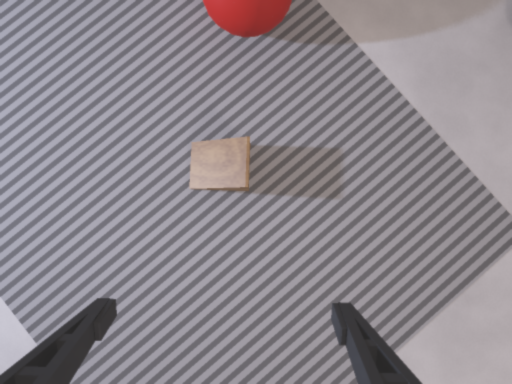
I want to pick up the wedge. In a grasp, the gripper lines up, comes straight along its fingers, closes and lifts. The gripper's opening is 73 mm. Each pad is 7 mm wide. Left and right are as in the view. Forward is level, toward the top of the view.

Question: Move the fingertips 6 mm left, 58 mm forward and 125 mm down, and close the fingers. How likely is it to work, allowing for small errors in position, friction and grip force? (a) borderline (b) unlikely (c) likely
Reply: b
